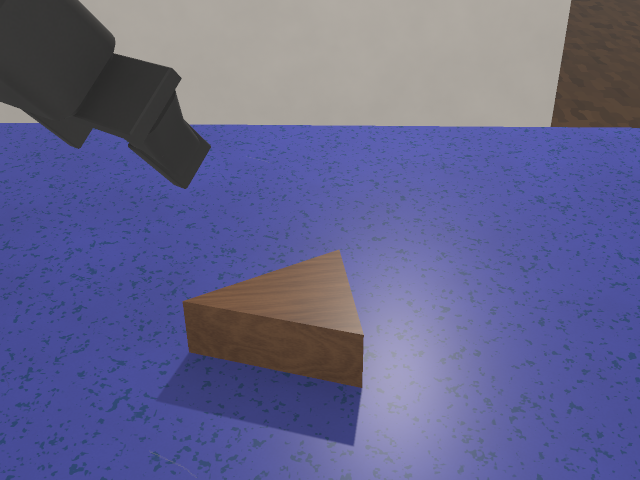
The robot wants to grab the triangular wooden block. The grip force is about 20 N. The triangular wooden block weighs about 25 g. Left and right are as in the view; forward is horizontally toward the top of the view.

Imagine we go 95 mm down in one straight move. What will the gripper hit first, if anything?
The triangular wooden block
